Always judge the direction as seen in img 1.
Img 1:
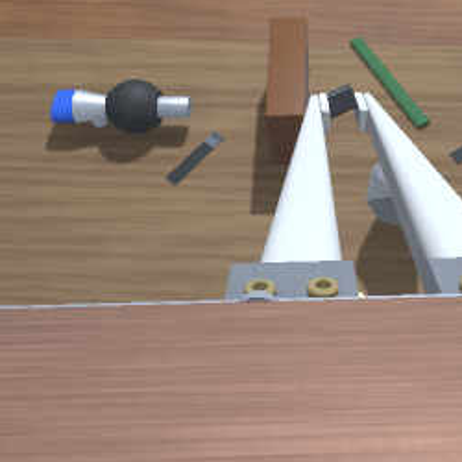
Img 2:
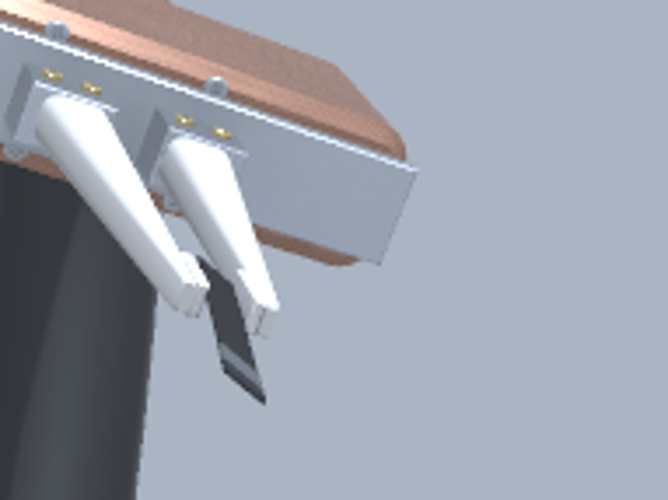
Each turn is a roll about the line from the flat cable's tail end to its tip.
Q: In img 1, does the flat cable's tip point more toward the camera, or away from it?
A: away
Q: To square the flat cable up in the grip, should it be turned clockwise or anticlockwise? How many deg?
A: 23.9 degrees clockwise
